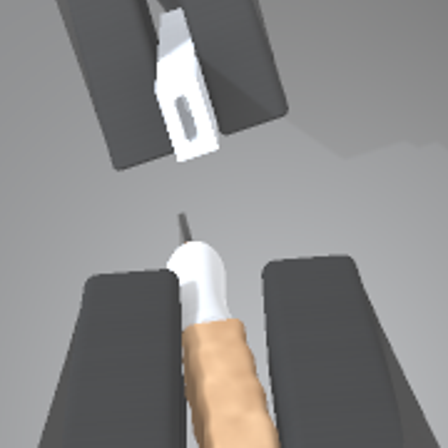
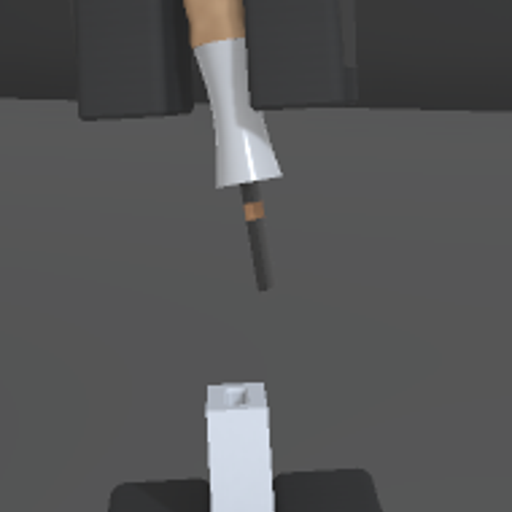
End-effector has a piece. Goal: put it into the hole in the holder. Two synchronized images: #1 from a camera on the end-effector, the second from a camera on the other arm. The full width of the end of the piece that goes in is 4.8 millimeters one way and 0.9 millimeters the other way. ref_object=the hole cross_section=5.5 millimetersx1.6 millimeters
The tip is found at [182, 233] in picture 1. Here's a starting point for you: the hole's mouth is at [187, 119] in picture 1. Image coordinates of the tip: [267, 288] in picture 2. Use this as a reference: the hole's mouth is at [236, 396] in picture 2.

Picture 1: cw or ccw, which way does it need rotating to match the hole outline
ccw

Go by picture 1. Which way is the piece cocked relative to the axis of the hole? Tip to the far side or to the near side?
near side

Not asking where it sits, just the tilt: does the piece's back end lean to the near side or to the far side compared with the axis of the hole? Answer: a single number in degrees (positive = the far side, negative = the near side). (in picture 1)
2
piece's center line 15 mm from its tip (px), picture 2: [240, 130]
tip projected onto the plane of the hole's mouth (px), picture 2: [272, 368]
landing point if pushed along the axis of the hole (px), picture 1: [182, 204]

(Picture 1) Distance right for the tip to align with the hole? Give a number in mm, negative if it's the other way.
0.6

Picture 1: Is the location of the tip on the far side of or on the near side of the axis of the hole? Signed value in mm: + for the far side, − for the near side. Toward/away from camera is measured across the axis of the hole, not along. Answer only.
10.2

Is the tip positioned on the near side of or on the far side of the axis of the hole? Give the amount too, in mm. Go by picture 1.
10.2 mm to the far side
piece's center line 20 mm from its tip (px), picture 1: [209, 338]

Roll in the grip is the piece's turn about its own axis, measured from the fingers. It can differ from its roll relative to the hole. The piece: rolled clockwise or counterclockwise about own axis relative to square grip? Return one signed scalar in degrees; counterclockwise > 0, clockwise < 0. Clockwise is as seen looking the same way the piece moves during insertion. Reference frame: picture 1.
0

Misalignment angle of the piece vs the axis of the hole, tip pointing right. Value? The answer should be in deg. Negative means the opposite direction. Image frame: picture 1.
-7

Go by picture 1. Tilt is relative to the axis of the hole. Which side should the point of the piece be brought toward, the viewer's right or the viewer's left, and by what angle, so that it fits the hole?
The viewer's right, 7°
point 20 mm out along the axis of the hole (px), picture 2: [222, 159]
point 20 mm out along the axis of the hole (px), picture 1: [188, 190]
